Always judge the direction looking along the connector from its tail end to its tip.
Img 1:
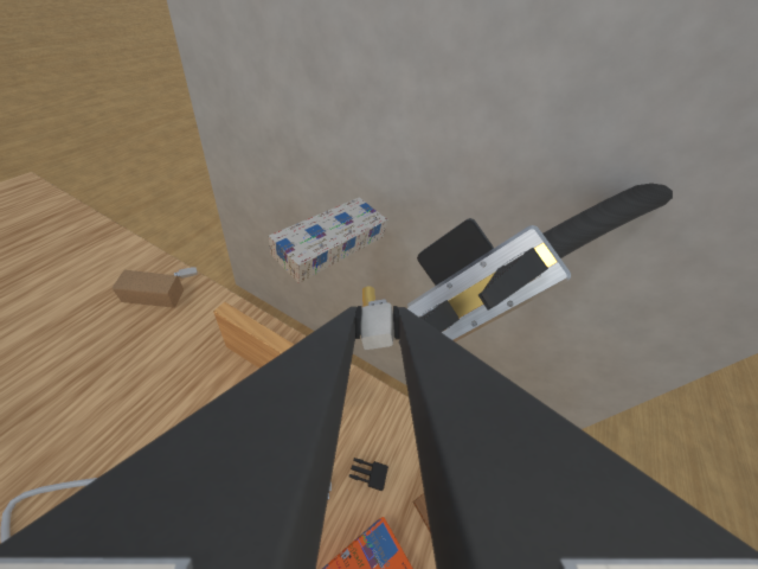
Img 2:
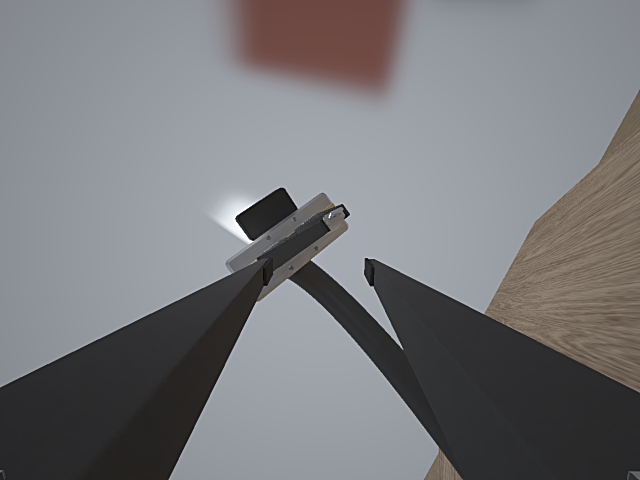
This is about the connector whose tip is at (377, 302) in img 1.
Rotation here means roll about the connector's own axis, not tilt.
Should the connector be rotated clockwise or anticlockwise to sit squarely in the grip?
Clockwise
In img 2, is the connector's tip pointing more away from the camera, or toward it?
Toward
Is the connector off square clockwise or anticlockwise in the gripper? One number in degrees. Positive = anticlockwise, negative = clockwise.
10.7
